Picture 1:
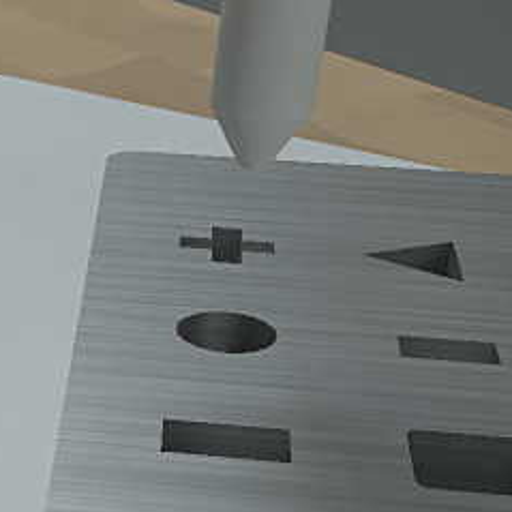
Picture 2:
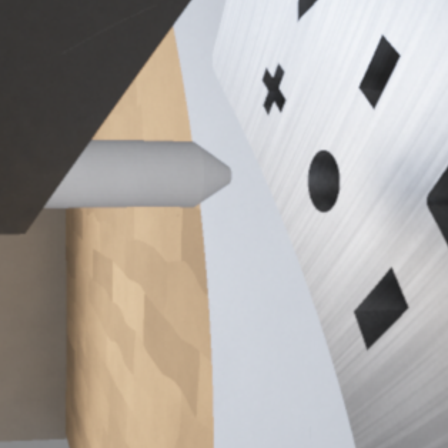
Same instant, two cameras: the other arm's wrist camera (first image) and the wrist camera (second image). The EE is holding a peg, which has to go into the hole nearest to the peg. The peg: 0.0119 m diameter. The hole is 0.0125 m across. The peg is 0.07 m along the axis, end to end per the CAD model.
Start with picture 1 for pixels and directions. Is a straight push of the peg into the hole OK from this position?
Yes. It's lined up and straight, so push it straight in.
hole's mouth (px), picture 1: [226, 331]
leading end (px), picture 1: [252, 165]
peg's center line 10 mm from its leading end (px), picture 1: [265, 80]
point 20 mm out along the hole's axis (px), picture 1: [248, 175]
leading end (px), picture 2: [228, 175]
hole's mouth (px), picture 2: [323, 181]
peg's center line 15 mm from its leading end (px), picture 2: [150, 173]
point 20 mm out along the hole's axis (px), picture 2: [233, 176]
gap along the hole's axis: 21.2 mm
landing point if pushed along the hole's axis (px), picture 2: [323, 180]
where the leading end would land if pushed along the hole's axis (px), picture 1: [228, 331]
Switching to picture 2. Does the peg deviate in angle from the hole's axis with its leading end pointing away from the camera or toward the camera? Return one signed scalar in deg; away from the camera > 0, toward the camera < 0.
0.0
